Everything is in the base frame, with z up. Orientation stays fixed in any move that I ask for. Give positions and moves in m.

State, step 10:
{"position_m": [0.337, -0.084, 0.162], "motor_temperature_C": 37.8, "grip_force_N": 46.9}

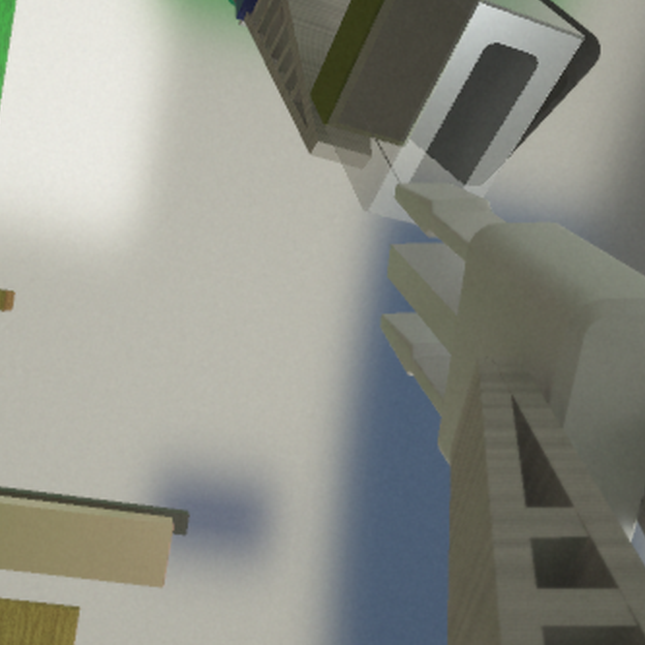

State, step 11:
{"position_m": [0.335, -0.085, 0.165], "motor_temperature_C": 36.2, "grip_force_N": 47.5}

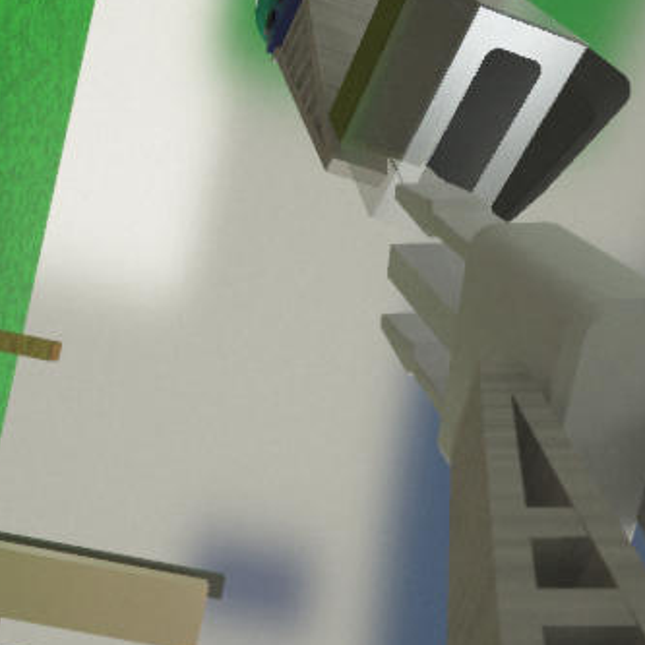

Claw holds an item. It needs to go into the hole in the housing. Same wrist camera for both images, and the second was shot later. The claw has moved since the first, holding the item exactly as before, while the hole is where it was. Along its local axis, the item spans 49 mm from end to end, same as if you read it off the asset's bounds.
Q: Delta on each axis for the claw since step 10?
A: [-0.002, -0.001, 0.003]
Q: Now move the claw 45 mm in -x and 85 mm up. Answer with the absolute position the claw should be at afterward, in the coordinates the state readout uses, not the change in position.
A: [0.290, -0.085, 0.250]
